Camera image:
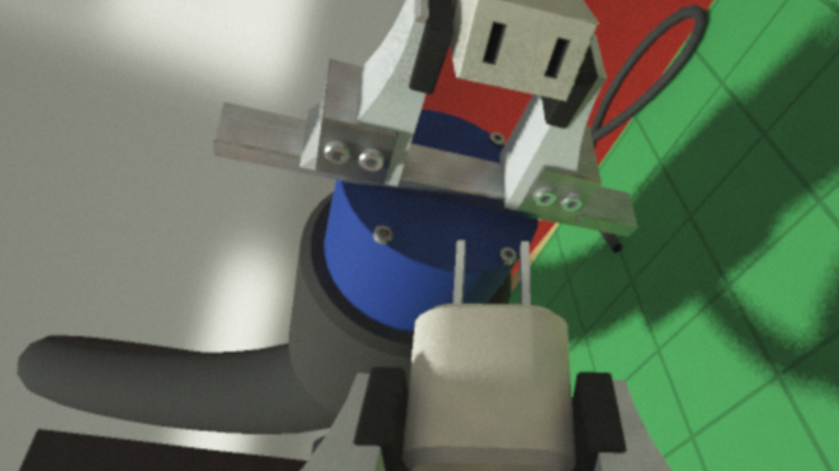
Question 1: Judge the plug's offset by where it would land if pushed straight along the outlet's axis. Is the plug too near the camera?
No
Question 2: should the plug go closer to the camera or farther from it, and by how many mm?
closer to the camera, 26.6 mm
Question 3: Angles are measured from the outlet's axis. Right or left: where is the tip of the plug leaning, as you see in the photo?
right
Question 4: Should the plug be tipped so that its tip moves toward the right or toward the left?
Its tip should move toward the left.
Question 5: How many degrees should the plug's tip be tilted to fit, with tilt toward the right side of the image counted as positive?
-11°
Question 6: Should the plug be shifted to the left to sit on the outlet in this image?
No
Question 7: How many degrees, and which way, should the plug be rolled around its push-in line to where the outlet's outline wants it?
16° clockwise.
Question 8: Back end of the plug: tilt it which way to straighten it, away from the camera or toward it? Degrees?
Toward the camera, 9°
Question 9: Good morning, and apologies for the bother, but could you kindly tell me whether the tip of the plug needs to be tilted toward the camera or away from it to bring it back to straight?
Away
